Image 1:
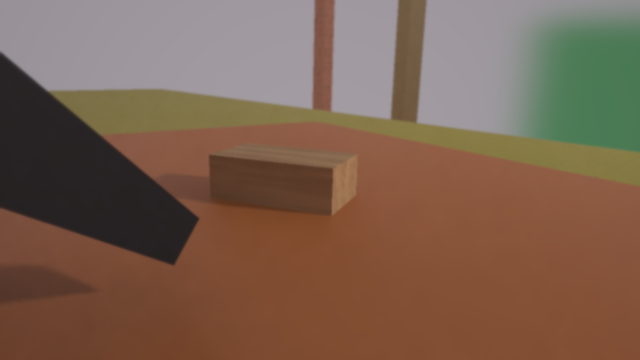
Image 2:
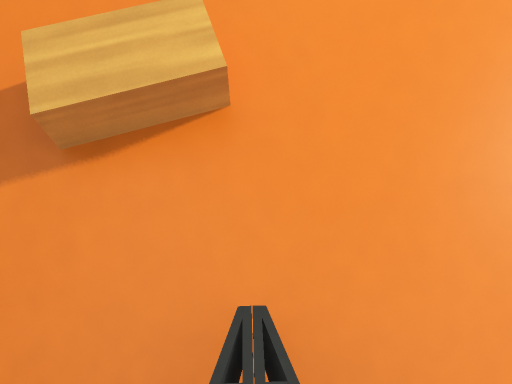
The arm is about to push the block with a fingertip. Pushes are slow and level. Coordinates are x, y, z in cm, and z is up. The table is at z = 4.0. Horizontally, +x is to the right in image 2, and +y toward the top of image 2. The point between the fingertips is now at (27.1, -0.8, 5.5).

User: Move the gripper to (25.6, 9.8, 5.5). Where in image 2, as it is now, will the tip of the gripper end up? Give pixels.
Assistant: (209, 2)

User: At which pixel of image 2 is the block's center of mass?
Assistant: (130, 70)

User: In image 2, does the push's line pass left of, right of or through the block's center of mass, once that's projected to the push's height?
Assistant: Right of it

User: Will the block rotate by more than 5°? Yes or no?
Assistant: Yes
